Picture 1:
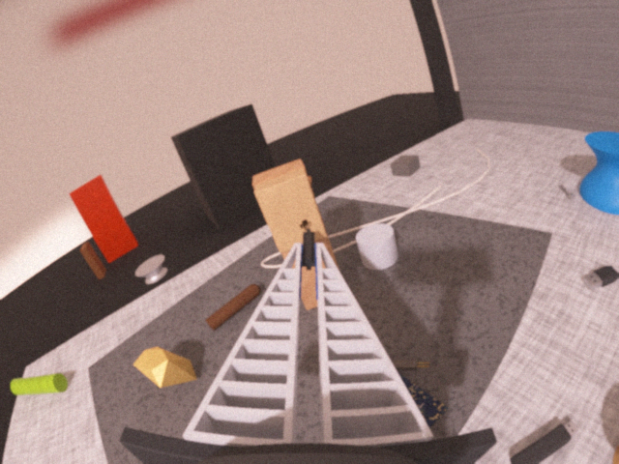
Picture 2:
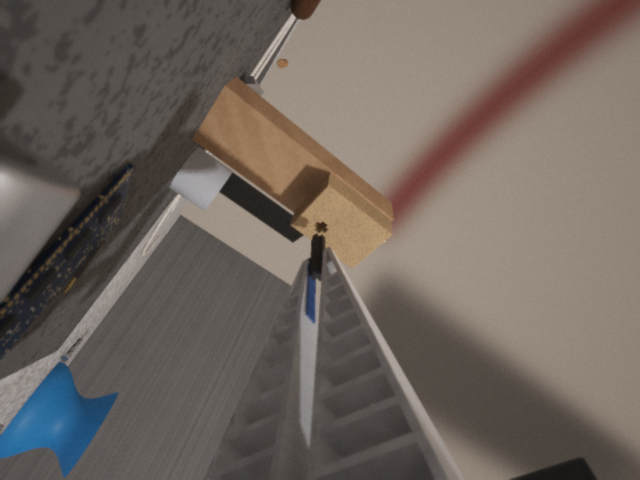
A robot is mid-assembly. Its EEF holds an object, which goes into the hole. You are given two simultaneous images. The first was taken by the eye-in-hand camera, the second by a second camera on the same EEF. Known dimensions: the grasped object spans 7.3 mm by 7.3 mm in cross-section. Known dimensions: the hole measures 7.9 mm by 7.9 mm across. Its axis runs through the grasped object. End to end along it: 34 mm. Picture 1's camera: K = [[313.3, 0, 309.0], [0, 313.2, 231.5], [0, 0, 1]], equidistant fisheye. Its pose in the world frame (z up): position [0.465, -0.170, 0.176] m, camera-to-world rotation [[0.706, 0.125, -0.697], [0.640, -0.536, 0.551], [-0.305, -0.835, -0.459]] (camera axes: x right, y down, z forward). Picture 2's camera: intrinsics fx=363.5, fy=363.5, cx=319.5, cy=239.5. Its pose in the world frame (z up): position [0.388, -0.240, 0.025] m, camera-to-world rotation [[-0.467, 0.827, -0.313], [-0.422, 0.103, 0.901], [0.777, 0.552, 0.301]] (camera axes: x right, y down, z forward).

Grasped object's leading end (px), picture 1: (308, 233)
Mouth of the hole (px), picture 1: (306, 225)
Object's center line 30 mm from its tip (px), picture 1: (308, 260)
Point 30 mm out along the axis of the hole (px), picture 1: (313, 246)
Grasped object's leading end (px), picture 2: (318, 239)
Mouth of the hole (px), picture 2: (320, 227)
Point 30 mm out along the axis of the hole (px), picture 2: (315, 260)
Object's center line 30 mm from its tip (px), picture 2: (318, 269)
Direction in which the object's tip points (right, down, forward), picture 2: [0.00, -0.48, 0.88]
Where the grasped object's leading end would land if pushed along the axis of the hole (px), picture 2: (320, 227)
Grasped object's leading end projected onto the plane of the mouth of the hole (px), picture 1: (306, 225)
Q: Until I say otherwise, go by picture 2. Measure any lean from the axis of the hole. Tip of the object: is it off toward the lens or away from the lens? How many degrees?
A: Away from the lens, 7°
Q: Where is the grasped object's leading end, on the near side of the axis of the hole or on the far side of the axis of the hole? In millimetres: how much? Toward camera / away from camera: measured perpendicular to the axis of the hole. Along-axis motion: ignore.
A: 0 mm
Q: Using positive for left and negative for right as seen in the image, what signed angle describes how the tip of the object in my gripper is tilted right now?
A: 4°
